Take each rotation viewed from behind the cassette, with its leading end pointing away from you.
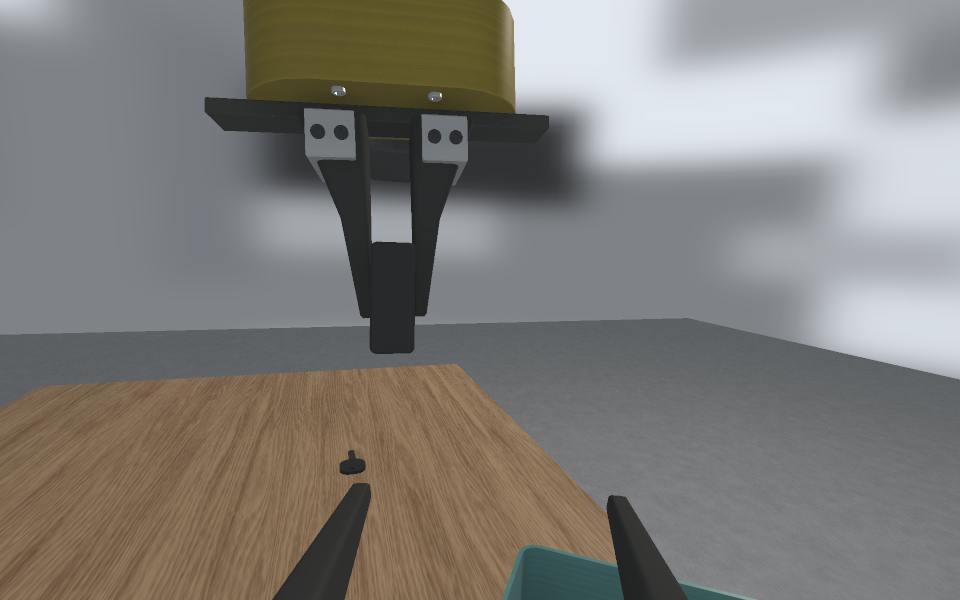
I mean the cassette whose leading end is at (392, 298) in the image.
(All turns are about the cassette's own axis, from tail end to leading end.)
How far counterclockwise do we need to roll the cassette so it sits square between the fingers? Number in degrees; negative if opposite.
-2.0
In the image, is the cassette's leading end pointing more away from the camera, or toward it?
Toward
